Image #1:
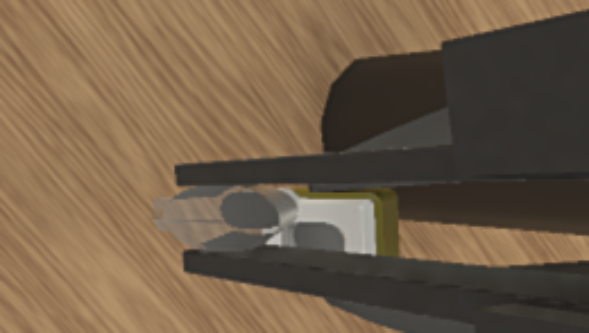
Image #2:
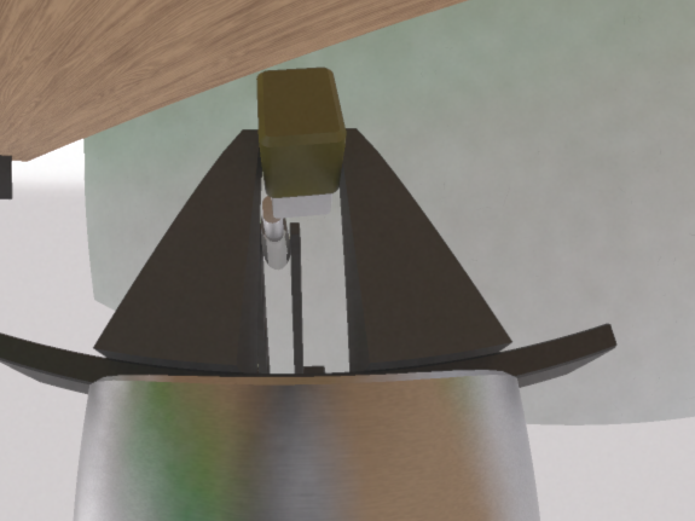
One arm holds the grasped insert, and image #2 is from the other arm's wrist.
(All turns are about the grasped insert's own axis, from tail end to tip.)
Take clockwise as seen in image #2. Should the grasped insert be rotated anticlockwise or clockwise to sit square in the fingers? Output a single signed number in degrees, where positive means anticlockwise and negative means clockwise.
-4
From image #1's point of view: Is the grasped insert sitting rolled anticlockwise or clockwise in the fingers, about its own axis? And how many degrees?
4° clockwise
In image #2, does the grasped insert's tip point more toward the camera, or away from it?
Toward
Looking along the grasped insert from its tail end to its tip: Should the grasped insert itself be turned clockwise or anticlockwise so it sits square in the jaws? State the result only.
Anticlockwise
